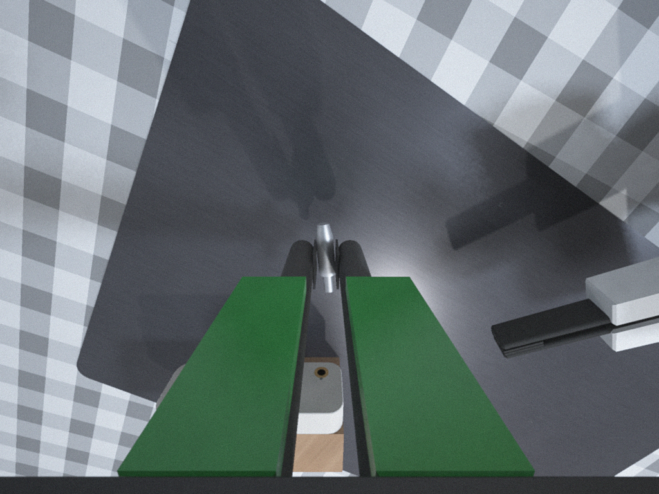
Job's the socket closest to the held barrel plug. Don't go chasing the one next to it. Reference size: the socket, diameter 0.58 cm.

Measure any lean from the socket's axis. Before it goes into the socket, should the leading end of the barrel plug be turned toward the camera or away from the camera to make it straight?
away
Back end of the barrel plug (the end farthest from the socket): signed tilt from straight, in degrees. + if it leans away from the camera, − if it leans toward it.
5°
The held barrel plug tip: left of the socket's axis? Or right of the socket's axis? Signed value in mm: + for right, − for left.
4.9
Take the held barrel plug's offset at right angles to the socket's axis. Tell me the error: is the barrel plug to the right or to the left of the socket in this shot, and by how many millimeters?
To the right, 4.9 millimeters
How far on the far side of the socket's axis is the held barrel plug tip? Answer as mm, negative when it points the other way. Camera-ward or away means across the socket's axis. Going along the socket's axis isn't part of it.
-8.1
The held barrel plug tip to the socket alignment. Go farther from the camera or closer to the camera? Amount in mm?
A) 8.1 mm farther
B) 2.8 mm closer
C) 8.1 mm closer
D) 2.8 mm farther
A
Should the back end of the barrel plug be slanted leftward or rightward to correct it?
It should be slanted rightward.
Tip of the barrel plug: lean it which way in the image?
Left
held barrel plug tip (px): (329, 291)
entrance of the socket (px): (321, 372)
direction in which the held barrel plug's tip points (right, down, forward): [0.09, 0.94, 0.32]
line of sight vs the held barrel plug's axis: 64°
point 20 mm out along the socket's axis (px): (321, 349)
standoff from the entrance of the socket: 68.7 mm
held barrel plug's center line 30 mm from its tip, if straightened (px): (329, 241)
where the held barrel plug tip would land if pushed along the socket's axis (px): (328, 381)
